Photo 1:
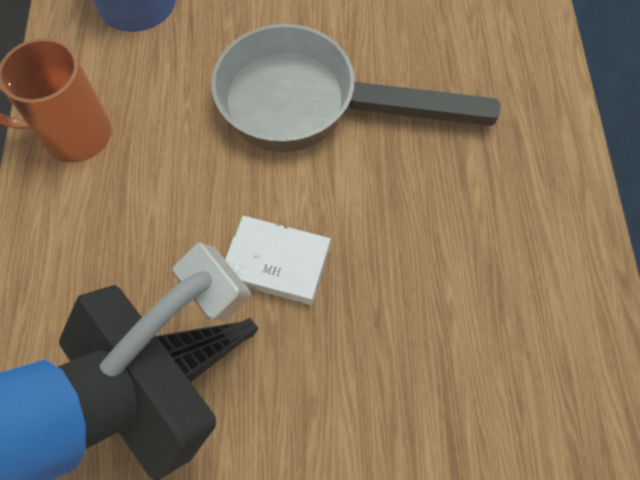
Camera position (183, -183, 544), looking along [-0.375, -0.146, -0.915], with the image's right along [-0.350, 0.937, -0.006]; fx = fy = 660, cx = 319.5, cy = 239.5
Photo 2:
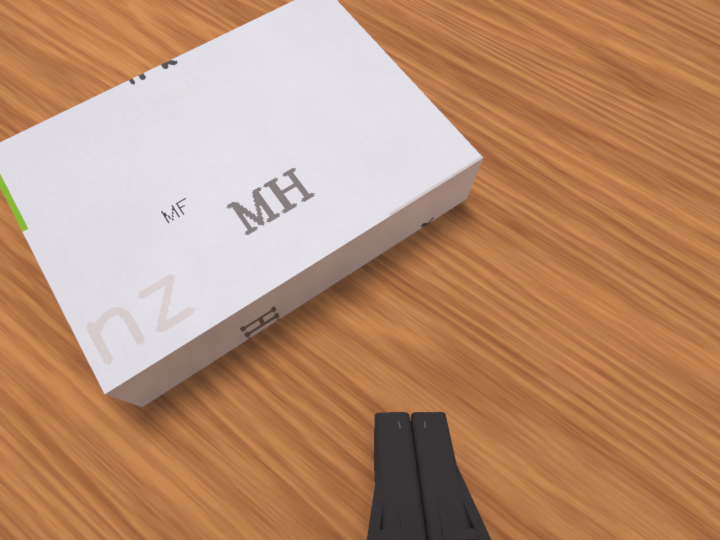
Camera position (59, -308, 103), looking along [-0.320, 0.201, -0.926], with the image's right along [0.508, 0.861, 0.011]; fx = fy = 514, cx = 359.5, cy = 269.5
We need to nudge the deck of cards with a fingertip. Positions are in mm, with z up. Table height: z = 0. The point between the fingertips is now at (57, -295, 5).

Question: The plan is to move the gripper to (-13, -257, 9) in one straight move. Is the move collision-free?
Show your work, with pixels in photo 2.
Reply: Path of the gripper's tip: (408, 435) to (387, 75)
Height above the table: 5 mm to 9 mm
After 34 mm, a finger hits the deck of cards at (369, 236).
Answer: No.

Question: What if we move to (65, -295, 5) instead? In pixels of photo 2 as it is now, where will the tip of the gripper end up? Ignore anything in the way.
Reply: (430, 472)
